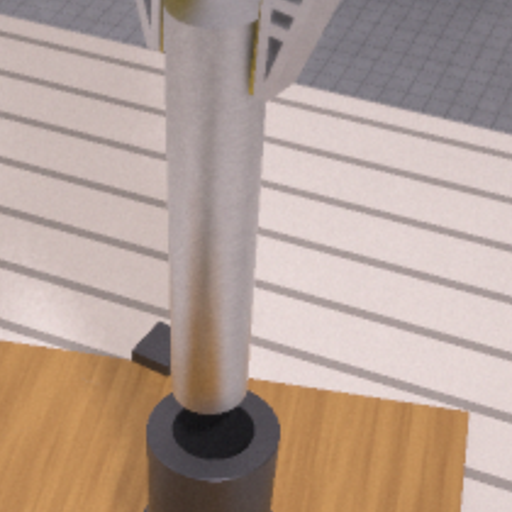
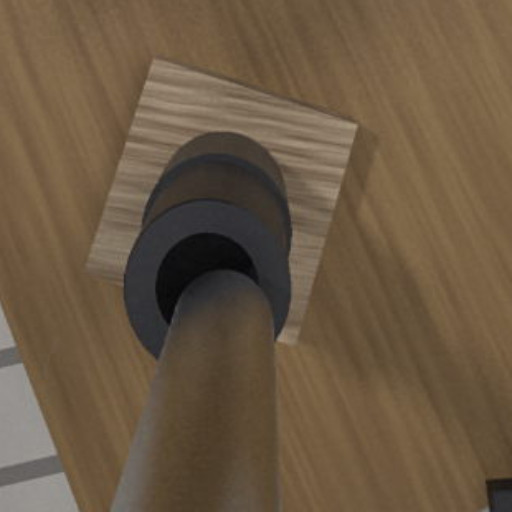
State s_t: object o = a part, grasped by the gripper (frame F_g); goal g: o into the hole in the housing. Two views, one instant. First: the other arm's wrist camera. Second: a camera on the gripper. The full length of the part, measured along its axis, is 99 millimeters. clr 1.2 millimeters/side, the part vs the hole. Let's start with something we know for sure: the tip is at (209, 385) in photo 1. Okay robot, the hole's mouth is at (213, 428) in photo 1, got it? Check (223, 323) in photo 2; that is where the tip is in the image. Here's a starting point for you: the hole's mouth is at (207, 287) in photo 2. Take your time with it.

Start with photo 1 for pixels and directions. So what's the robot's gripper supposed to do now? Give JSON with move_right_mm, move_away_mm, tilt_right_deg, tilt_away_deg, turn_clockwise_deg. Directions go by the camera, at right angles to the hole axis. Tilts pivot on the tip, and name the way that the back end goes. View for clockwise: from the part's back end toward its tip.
{"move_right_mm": 1.6, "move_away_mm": -4.5, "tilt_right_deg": 1, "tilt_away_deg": 2, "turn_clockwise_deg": 0}
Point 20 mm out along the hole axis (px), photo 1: (216, 373)
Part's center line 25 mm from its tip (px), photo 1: (211, 312)
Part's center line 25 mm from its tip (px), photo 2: (216, 377)
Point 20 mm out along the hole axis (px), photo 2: (200, 326)
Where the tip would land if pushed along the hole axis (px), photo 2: (225, 302)
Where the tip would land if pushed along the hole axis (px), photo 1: (208, 416)
